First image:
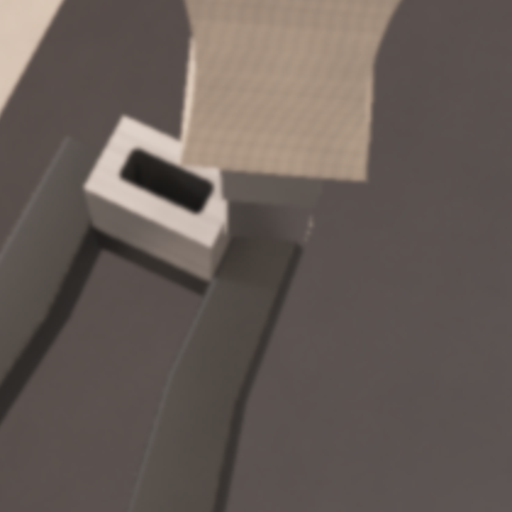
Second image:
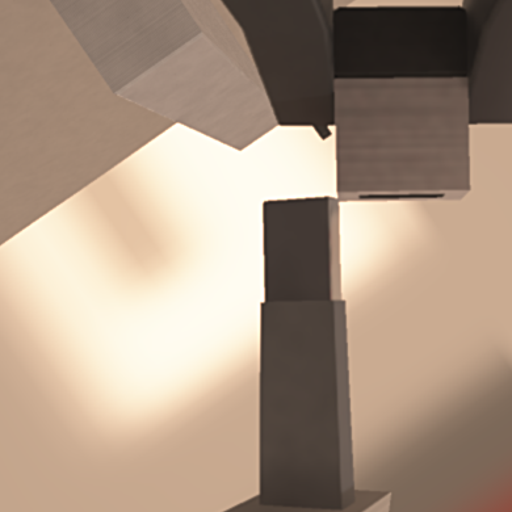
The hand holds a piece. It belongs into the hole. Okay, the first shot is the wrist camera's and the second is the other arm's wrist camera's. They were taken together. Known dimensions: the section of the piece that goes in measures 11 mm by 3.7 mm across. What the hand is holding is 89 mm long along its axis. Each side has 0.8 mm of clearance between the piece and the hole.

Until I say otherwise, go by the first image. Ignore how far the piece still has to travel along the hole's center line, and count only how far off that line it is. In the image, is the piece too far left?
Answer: No

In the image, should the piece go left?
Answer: Yes

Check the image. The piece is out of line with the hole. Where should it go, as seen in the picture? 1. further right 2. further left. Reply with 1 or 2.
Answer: 2

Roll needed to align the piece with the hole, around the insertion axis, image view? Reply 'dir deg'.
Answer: cw 21

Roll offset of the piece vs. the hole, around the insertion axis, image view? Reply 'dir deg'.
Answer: ccw 21

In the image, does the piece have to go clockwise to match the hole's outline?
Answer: Yes.

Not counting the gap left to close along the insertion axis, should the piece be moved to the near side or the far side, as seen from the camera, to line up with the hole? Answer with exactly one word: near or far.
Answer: far
